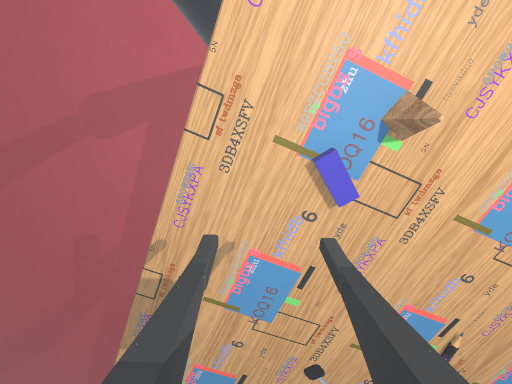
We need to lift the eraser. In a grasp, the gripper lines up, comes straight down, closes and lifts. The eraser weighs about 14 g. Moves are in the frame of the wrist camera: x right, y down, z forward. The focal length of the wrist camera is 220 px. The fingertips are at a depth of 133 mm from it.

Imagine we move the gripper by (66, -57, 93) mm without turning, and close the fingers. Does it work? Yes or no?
Yes
